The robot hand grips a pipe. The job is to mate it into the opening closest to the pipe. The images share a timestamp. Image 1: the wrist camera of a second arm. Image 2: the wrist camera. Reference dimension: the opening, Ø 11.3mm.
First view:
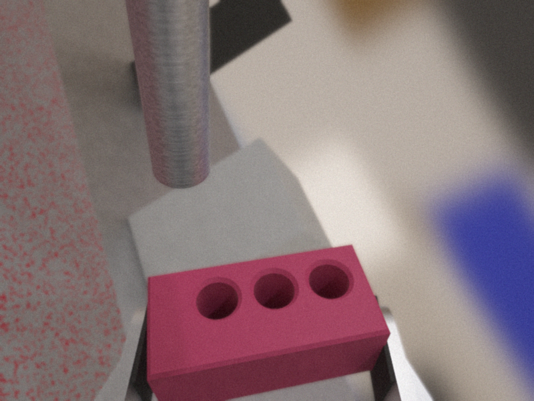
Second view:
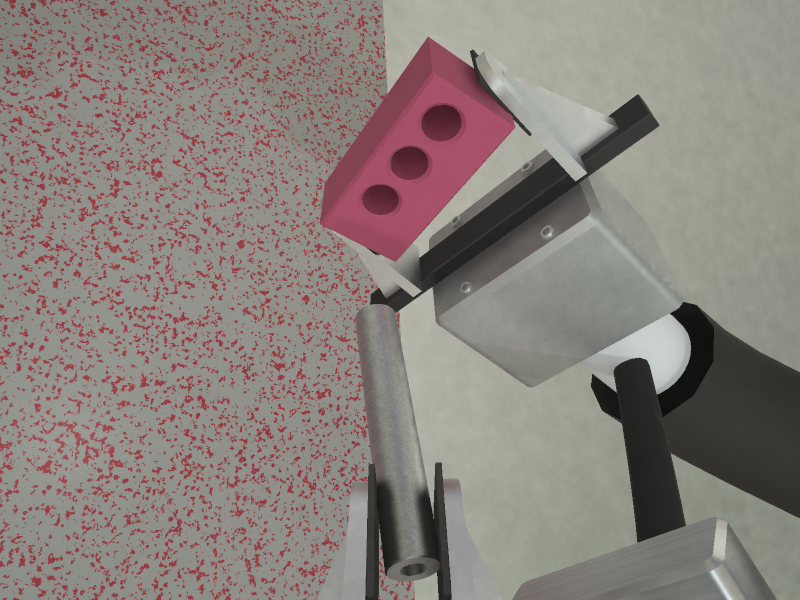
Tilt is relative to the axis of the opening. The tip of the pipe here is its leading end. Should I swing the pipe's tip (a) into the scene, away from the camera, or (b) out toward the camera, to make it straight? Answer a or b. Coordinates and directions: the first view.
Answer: b
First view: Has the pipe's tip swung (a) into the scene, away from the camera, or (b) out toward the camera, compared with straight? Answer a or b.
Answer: a
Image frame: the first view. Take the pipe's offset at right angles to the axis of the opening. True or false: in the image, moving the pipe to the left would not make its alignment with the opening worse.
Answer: False
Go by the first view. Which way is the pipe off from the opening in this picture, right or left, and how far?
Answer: Left, 3 mm
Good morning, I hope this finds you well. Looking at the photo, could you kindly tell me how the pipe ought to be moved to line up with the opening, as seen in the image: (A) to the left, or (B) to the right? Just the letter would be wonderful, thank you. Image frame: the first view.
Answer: B
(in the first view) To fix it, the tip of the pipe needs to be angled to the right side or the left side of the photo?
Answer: It needs to be angled to the right side.
